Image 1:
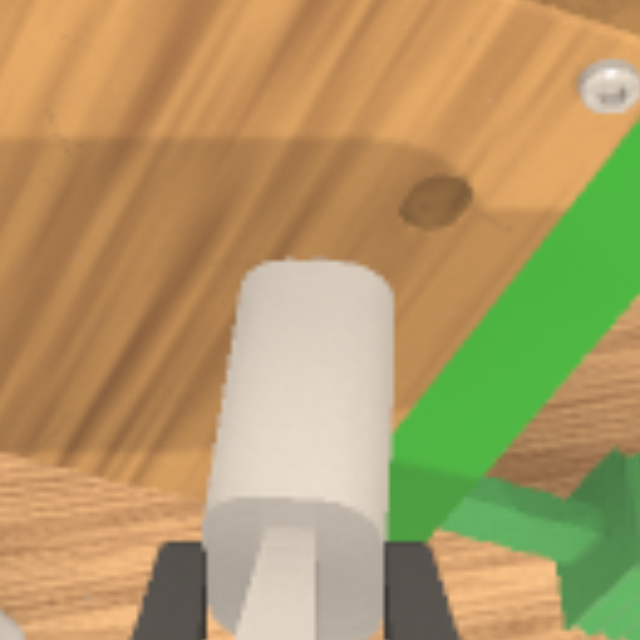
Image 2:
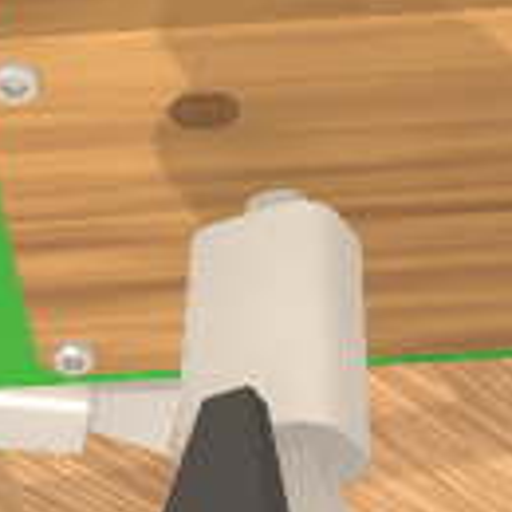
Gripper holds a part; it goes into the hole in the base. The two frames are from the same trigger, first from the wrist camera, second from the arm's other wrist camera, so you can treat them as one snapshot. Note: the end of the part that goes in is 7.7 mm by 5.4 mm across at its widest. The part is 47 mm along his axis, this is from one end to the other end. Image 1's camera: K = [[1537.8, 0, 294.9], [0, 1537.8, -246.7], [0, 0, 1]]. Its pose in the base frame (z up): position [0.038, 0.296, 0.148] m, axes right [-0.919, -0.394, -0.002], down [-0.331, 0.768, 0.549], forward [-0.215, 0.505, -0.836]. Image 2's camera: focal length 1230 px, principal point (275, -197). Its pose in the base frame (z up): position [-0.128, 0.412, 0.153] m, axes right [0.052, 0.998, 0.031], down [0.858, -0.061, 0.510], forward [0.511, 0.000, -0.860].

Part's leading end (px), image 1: (322, 286)
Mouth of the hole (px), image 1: (436, 204)
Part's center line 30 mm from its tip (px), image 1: (292, 578)
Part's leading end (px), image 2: (276, 203)
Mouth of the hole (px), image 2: (204, 112)
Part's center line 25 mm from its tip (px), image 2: (273, 416)
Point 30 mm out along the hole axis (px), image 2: (199, 333)
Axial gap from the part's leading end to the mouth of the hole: 6.7 mm
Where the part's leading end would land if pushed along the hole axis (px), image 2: (275, 160)
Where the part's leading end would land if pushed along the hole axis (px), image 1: (321, 229)
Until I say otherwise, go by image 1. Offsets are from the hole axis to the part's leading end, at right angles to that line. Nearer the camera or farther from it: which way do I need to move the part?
Nearer the camera.
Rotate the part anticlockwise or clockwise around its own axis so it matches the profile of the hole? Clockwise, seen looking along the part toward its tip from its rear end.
Clockwise
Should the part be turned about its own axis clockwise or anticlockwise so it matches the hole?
Clockwise
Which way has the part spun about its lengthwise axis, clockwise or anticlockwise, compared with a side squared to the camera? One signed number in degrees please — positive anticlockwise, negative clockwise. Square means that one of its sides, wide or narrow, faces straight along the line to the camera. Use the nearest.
5.3
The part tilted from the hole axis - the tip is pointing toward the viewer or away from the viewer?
Away
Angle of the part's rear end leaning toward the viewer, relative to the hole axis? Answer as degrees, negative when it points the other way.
5.9
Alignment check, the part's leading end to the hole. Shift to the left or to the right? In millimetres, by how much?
Right, 11.5 mm
